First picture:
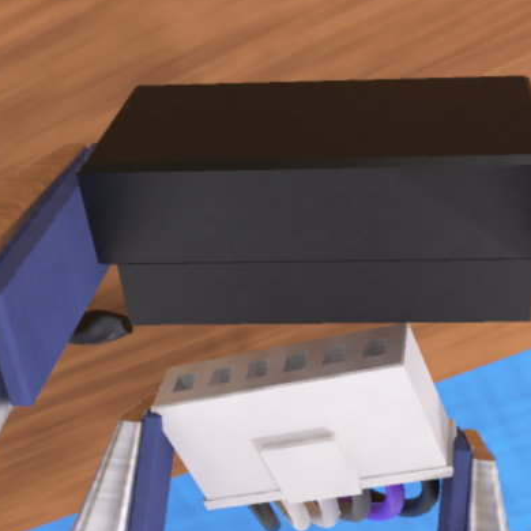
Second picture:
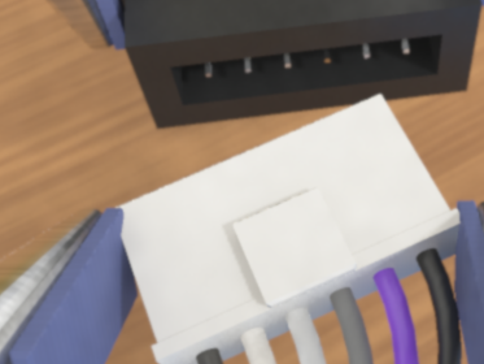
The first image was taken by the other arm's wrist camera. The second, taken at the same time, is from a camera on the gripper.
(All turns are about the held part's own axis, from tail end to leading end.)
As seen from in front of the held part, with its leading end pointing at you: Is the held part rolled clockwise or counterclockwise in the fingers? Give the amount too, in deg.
Clockwise, 3 deg
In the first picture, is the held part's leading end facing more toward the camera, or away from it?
Toward
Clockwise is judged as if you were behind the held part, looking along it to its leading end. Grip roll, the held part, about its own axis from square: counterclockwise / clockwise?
Counterclockwise
